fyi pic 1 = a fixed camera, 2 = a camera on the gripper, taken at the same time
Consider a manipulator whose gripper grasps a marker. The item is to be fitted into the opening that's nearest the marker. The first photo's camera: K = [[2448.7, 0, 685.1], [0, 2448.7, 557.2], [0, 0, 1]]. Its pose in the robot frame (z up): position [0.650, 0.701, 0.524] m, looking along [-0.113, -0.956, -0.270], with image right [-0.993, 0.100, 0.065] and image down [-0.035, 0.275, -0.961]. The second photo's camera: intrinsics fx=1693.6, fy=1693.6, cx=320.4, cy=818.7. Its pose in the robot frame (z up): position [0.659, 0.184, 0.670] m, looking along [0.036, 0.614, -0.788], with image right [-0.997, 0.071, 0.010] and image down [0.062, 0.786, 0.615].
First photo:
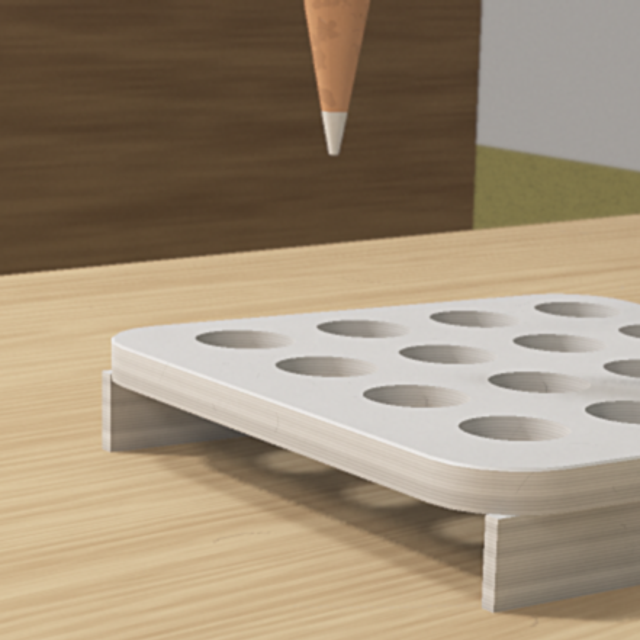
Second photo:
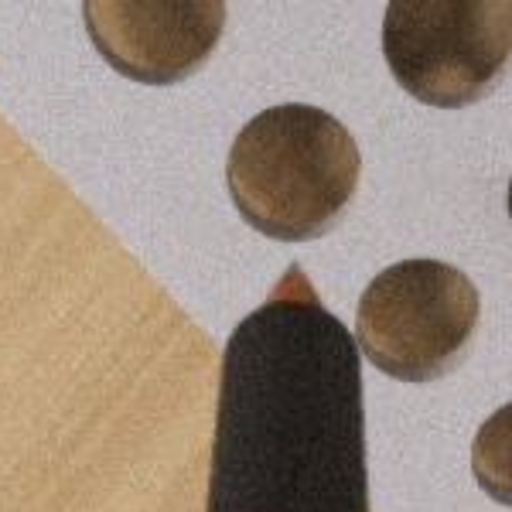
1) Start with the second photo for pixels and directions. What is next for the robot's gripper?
It's lined up and straight, so slide it straight in.
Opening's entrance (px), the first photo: [327, 366]
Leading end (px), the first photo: [333, 153]
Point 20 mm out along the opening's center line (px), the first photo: [330, 257]
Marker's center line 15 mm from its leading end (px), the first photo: [335, 68]
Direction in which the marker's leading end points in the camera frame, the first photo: [-0.06, 0.96, 0.27]
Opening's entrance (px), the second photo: [294, 174]
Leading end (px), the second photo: [294, 266]
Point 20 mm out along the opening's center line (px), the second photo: [294, 223]
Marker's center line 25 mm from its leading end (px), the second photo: [292, 349]
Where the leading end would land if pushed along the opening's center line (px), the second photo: [294, 165]
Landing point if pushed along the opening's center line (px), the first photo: [328, 365]
